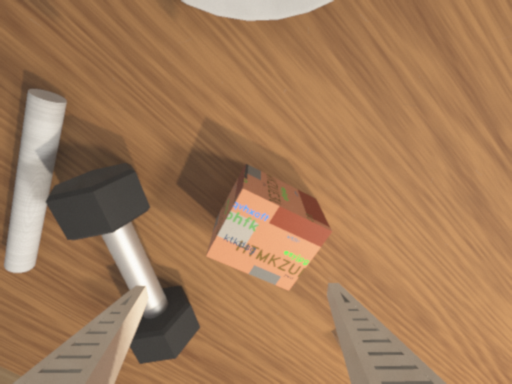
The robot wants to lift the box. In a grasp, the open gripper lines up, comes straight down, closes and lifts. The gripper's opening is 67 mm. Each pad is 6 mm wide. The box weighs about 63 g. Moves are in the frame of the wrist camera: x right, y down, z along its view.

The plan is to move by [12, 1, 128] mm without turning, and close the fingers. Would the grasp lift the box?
No

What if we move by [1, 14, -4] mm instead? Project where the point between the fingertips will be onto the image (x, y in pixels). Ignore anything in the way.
[239, 332]

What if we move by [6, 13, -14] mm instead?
[252, 345]
